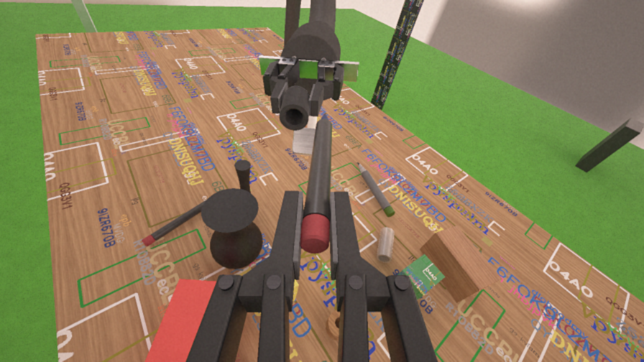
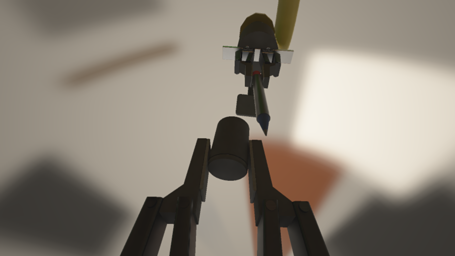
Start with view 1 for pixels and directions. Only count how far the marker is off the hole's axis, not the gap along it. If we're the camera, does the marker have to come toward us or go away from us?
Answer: away from us

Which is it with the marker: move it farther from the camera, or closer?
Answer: Move it farther from the camera, 7.9 mm.

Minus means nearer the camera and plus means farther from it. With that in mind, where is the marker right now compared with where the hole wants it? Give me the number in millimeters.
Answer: -7.9 mm

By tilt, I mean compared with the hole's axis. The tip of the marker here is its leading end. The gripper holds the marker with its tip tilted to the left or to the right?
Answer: The tip is tilted to the right.

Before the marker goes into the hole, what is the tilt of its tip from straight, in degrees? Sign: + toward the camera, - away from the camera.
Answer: -5°

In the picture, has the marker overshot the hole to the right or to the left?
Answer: It has overshot to the right.

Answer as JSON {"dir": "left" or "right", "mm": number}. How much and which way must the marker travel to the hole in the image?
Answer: {"dir": "left", "mm": 25.1}
